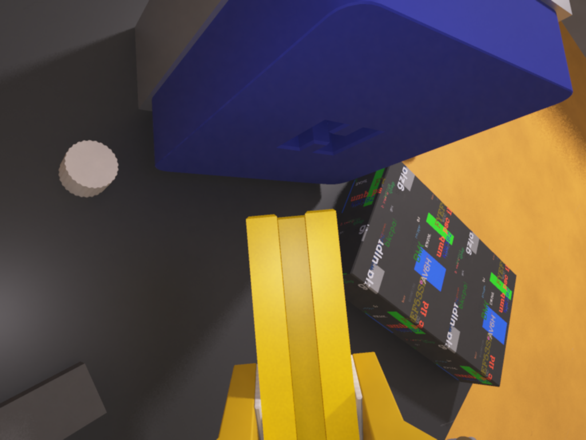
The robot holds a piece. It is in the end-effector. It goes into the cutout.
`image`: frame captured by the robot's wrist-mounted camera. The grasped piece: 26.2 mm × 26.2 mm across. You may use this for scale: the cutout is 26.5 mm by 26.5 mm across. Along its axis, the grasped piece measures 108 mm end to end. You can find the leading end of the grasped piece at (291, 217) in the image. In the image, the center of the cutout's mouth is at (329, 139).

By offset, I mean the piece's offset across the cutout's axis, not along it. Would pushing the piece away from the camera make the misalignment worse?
No
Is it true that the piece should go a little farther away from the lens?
Yes
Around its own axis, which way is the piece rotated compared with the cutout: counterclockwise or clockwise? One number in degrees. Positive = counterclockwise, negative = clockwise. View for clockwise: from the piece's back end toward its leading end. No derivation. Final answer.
36
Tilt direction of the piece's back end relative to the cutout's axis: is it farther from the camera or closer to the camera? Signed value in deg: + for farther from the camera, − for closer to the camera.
2
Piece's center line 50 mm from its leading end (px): (306, 378)
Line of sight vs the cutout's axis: 71 degrees
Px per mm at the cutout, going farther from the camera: 0.9
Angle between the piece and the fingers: 59 degrees
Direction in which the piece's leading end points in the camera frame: [-0.09, -0.99, 0.11]
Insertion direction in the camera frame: [-0.10, -0.98, 0.15]
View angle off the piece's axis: 83 degrees
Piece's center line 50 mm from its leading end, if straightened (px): (307, 380)
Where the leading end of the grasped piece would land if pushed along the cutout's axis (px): (282, 128)
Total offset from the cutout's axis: 23 mm
